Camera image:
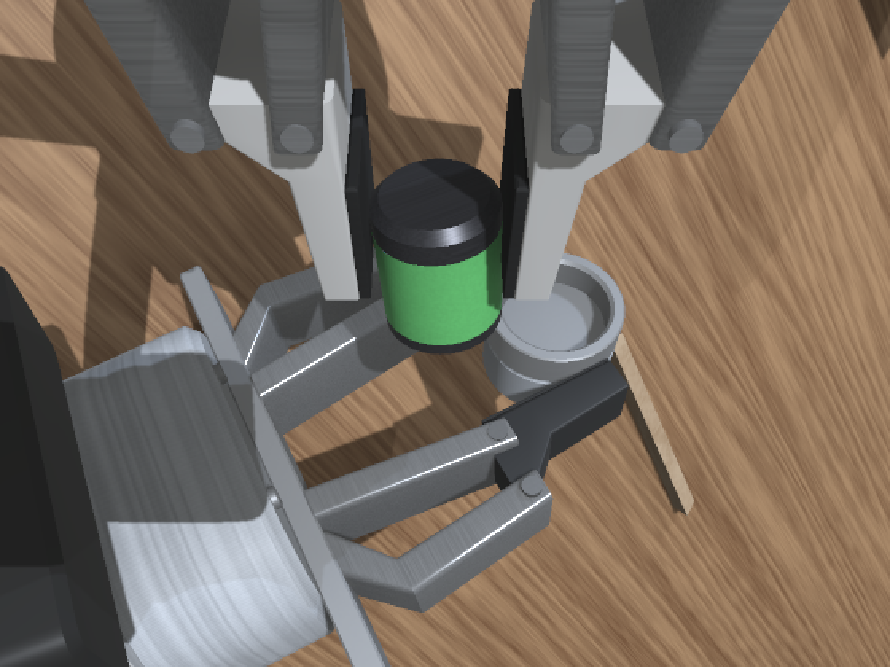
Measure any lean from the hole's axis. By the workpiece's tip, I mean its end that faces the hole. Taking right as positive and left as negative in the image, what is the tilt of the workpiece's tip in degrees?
5°
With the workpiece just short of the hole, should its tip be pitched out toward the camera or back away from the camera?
Back away from the camera
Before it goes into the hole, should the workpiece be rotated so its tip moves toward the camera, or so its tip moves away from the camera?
It should be rotated so its tip moves away from the camera.
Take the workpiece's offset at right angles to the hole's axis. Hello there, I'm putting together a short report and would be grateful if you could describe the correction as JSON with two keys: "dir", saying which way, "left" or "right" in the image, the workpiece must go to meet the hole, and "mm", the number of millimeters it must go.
{"dir": "right", "mm": 24.5}
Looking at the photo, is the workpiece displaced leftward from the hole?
Yes
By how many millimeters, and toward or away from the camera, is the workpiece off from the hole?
19.0 mm toward the camera.
